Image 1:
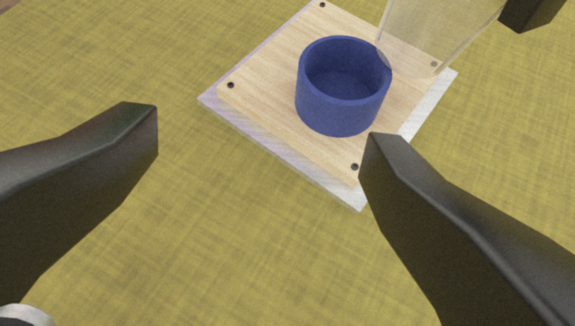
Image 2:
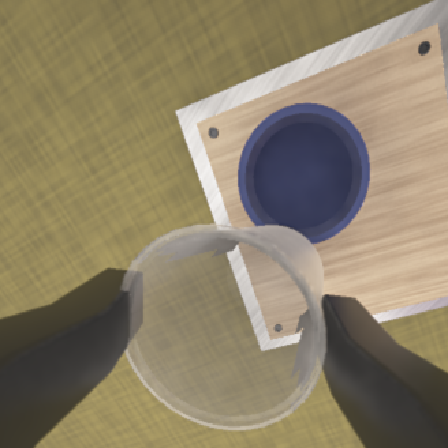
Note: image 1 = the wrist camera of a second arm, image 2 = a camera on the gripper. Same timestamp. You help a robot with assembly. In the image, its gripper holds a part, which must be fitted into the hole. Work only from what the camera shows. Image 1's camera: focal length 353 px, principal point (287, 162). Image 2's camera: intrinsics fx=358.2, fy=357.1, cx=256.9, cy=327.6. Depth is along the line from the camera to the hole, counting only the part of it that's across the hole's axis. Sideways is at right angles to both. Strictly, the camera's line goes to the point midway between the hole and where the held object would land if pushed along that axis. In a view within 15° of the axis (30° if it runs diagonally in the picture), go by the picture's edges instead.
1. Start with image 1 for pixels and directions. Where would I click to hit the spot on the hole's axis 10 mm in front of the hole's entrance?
(349, 51)
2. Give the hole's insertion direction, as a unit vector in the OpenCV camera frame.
[-0.05, 0.48, 0.87]
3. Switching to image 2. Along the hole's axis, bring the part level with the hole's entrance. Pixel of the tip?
(273, 274)
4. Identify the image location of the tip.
(273, 277)
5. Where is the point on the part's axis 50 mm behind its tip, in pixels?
(228, 323)
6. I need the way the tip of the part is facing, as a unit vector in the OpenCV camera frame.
[0.25, -0.35, 0.90]
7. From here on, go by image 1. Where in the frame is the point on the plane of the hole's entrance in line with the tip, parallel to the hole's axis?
(409, 53)
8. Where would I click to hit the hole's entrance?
(345, 67)
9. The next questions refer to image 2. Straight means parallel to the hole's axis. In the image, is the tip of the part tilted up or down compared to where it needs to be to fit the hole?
down
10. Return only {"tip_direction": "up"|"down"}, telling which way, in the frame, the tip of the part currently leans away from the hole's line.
{"tip_direction": "down"}
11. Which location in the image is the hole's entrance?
(302, 179)
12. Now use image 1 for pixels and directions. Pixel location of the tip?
(412, 46)
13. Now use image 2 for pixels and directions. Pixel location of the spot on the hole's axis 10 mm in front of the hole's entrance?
(302, 180)
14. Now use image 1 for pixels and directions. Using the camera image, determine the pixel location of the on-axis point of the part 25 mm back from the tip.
(438, 5)
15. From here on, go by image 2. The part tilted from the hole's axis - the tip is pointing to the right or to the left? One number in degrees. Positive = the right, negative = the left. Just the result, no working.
+8
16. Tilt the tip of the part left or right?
Left
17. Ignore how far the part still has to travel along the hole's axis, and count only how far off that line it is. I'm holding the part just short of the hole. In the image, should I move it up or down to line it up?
up
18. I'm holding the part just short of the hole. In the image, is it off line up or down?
down
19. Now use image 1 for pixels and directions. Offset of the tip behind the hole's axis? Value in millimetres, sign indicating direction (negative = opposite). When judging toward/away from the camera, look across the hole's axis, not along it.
+22.2
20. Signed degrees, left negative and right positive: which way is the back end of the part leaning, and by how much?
+6°
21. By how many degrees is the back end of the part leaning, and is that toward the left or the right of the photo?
6°, toward the right.
